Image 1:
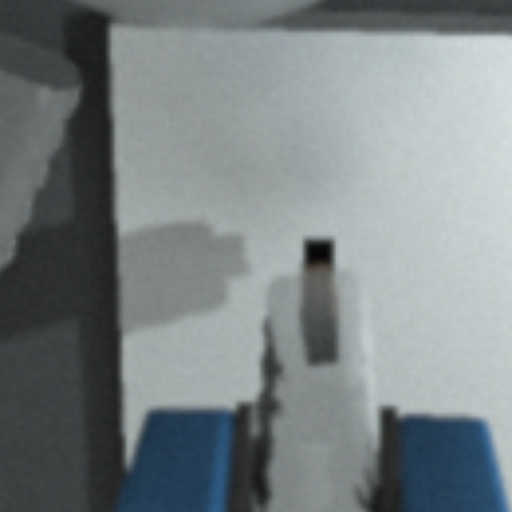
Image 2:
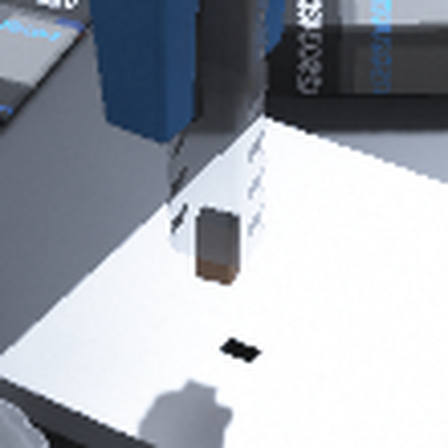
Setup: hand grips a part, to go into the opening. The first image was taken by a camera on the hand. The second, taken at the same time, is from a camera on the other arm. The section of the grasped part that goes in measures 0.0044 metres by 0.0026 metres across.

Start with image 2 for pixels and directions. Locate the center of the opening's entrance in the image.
(240, 350)
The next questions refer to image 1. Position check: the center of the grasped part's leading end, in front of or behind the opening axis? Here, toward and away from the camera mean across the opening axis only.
In front
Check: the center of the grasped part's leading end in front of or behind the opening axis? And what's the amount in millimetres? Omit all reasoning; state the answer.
In front, 3 mm
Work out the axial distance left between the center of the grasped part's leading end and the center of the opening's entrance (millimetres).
10 mm
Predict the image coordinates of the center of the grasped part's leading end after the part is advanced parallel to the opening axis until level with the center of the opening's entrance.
(322, 231)
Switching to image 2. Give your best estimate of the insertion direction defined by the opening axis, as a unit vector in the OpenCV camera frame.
[0.03, 0.70, 0.71]
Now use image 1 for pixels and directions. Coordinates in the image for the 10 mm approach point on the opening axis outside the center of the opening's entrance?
(317, 319)
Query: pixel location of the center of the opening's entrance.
(318, 261)
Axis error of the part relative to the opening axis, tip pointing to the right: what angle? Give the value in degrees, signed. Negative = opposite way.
0
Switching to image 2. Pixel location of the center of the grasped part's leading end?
(217, 276)
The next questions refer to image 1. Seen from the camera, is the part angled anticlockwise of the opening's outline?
Yes
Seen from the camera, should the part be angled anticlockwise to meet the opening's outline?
No
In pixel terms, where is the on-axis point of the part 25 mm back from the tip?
(315, 471)
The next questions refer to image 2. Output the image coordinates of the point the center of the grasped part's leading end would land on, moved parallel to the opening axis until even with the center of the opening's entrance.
(218, 339)
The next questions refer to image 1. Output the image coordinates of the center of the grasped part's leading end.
(321, 285)
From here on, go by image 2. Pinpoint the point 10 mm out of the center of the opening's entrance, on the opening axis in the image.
(240, 285)
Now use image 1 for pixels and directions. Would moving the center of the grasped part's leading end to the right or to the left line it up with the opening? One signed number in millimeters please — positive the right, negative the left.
0
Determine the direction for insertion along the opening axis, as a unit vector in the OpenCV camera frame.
[0.01, -0.40, 0.92]
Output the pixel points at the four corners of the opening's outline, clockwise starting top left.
(302, 238), (335, 239), (334, 283), (301, 282)
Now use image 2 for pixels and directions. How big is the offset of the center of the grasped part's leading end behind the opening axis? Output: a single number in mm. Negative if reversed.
2
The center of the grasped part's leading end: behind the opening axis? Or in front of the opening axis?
Behind
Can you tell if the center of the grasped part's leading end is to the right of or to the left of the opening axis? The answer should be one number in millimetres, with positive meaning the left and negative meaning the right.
3
